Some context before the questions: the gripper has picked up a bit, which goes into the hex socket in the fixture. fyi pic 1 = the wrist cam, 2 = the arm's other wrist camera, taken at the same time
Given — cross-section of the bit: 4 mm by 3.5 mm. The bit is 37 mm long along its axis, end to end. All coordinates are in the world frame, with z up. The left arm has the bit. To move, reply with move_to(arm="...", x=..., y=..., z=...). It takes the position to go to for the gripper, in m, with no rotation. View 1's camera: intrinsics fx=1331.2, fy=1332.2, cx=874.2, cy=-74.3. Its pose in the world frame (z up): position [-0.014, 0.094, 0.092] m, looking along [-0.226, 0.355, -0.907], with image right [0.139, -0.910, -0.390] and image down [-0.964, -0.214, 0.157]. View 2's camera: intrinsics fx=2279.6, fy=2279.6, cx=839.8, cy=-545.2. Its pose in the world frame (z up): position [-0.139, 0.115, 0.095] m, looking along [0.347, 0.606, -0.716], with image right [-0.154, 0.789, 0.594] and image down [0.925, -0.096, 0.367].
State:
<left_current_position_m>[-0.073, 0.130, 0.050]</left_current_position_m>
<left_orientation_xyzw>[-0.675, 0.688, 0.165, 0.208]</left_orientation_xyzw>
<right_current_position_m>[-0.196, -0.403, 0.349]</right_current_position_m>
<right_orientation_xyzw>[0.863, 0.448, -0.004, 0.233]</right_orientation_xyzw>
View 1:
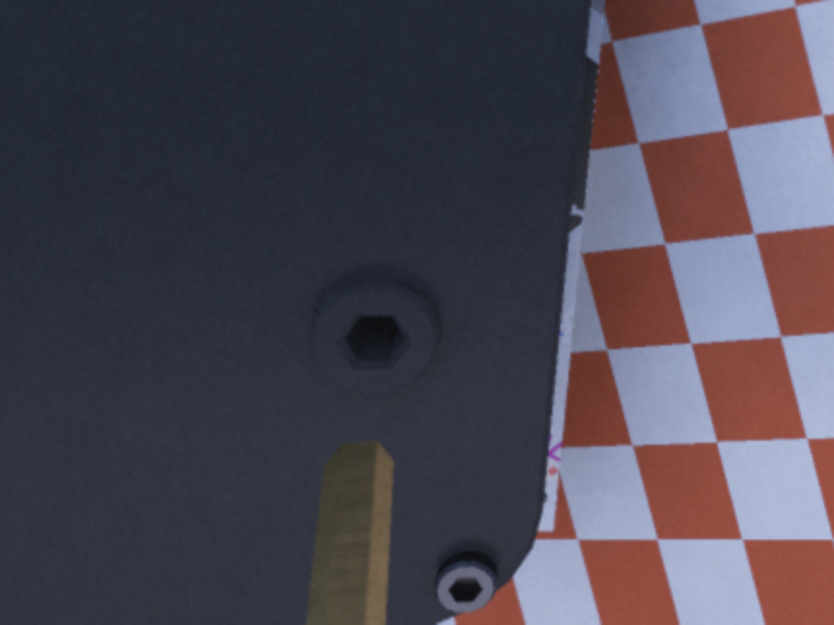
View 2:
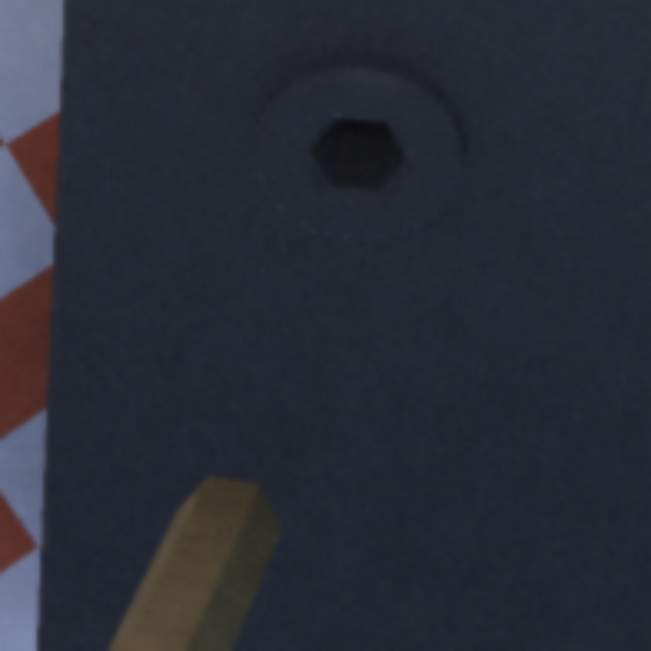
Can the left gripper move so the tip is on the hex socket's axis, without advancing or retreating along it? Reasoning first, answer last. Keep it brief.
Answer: Now at [-0.073, 0.130, 0.050]
Move by [-0.003, 0.001, 0.001]
x: -0.073 - 0.003 = -0.076
y: 0.130 + 0.001 = 0.131
z: 0.050 + 0.001 = 0.051
Answer: move_to(arm="left", x=-0.076, y=0.131, z=0.051)
